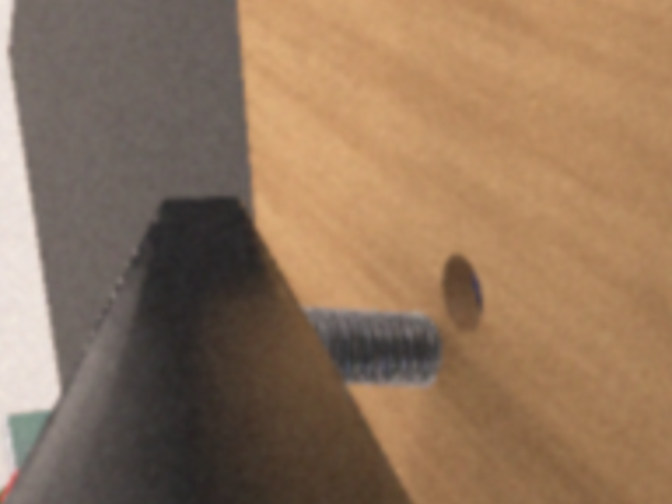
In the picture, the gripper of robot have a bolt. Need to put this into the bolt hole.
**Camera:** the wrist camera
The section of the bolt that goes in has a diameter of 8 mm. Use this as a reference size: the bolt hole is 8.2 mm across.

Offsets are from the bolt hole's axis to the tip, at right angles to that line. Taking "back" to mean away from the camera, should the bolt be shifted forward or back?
forward
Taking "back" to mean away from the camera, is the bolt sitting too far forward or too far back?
too far back
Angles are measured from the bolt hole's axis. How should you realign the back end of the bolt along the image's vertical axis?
Tilt it down
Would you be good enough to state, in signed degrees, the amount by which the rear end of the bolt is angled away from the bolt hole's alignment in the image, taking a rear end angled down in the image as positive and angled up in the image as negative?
-8°
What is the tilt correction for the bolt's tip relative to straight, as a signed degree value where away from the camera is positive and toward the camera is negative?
-6°
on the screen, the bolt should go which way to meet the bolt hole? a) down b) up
b
